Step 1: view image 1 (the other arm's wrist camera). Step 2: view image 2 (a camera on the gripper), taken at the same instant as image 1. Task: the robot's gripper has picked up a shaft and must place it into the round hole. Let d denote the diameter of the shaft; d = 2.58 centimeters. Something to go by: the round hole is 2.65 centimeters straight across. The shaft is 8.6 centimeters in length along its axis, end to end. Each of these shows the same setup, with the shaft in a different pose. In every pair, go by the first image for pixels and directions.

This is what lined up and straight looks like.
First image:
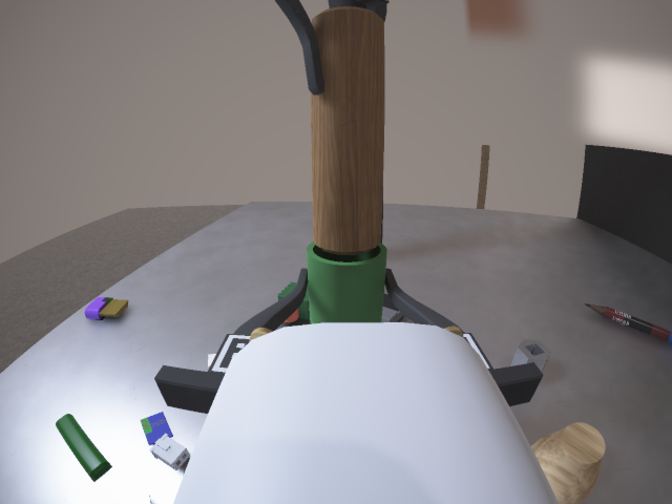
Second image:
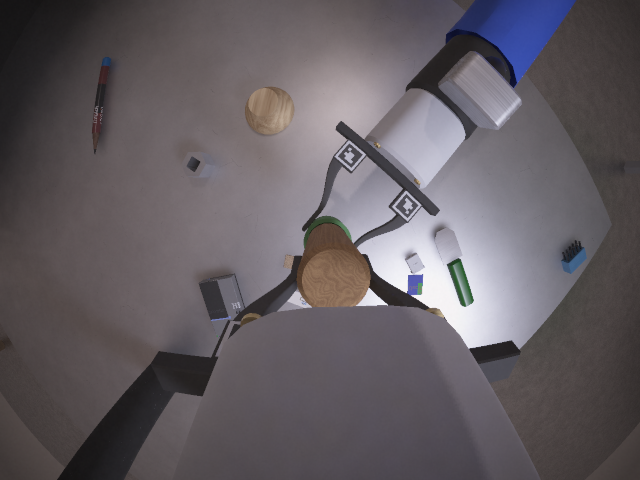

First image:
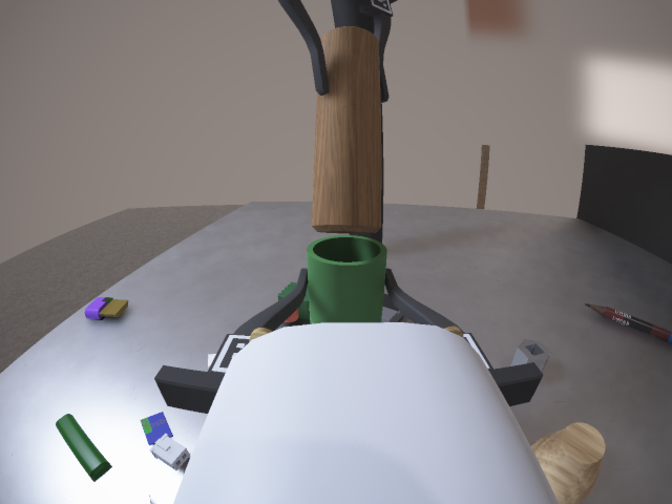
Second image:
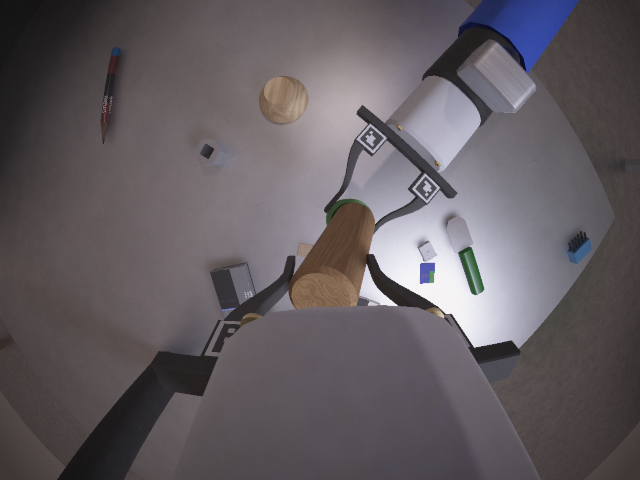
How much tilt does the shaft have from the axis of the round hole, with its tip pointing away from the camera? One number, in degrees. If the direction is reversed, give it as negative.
-20.7

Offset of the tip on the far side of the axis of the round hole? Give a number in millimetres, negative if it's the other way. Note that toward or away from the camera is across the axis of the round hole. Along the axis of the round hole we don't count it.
-2.2

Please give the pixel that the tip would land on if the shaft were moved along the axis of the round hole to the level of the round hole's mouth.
[345, 250]
